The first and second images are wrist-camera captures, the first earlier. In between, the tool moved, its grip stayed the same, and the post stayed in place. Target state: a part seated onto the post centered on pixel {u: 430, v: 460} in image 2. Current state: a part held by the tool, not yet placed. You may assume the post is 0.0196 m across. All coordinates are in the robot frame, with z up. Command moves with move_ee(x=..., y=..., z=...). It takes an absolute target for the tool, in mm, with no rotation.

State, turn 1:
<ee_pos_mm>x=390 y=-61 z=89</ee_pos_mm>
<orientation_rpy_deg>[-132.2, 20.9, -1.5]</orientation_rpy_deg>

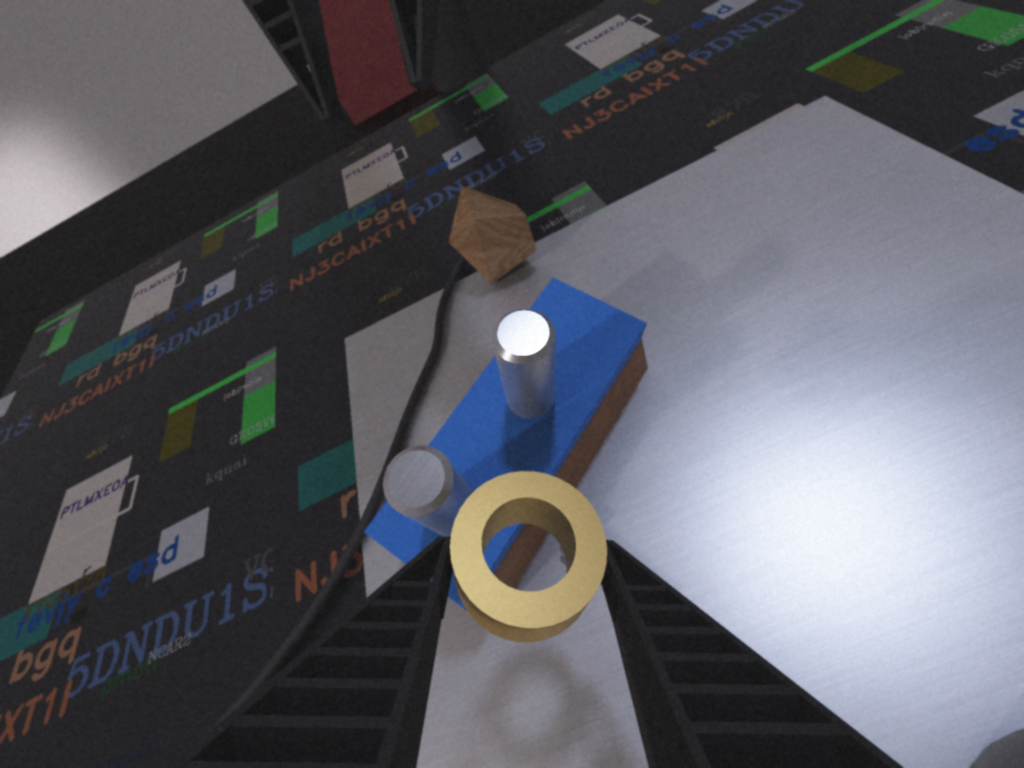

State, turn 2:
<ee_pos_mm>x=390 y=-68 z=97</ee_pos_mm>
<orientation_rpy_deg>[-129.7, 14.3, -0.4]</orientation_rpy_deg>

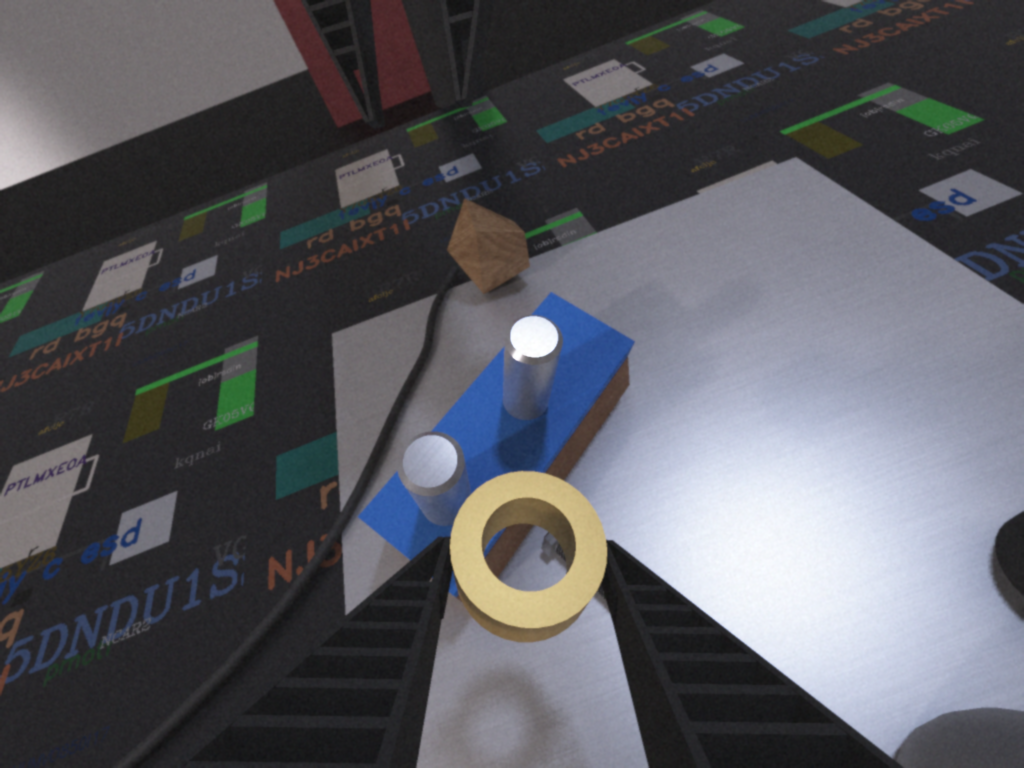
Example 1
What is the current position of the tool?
x=390 y=-68 z=97
